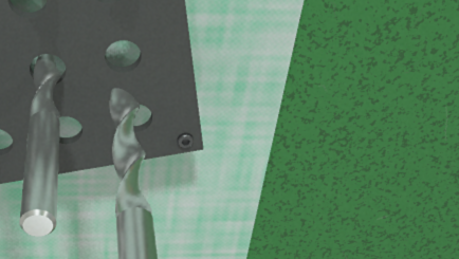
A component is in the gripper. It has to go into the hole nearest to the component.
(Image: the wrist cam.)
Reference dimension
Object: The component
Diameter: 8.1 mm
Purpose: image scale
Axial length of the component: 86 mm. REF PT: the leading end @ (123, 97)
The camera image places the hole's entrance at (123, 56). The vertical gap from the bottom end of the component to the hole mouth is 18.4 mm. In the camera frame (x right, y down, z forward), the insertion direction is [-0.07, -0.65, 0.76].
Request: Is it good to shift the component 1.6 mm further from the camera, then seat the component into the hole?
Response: Not yet. That move goes the wrong way. Move the component 1.6 mm nearer to the camera. Then guide it straight in.

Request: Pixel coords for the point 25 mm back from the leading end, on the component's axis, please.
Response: (128, 154)

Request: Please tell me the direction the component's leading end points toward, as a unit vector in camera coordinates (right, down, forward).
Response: [-0.07, -0.65, 0.76]

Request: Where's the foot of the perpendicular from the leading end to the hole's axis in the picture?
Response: (126, 91)

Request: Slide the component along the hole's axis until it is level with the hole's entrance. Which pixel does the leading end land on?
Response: (120, 61)
